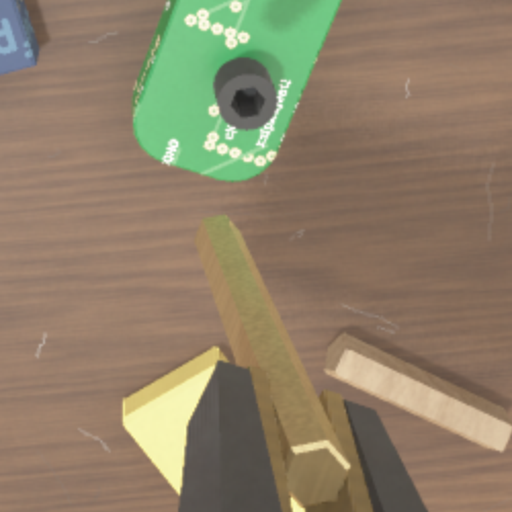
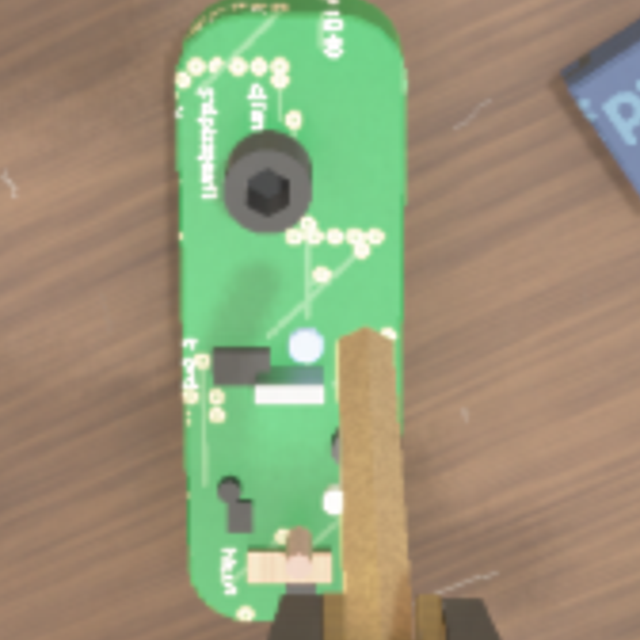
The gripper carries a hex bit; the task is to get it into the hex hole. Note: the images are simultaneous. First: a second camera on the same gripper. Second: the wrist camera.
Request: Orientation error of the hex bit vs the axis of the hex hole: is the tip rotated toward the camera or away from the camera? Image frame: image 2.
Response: Toward
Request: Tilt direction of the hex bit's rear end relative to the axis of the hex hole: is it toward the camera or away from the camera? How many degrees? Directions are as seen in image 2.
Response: 10 deg away
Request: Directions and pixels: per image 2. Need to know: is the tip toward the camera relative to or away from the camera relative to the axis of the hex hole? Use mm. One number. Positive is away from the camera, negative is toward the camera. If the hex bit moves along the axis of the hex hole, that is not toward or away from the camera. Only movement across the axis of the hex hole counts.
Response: -0.8
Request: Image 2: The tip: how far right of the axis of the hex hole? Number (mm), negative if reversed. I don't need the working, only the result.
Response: 10.3
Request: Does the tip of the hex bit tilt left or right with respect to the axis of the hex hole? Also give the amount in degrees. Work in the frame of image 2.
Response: 0 deg
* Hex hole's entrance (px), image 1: (247, 102)
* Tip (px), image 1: (216, 234)
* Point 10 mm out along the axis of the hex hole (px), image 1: (255, 127)
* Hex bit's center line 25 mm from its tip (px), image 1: (253, 324)
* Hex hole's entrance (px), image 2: (267, 193)
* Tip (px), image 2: (365, 350)
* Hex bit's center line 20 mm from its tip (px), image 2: (371, 482)
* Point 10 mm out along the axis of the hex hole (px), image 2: (265, 222)
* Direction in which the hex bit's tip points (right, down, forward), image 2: [0.00, -0.50, 0.87]
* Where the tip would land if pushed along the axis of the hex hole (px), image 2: (355, 187)
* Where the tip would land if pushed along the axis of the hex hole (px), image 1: (190, 88)
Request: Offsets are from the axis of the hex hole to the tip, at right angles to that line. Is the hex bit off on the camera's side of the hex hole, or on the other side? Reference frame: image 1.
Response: the camera's side
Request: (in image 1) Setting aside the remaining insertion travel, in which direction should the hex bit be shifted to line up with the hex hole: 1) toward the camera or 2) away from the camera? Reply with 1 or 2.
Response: 2
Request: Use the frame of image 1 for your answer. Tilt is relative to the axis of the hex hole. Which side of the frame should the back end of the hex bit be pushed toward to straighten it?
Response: Left
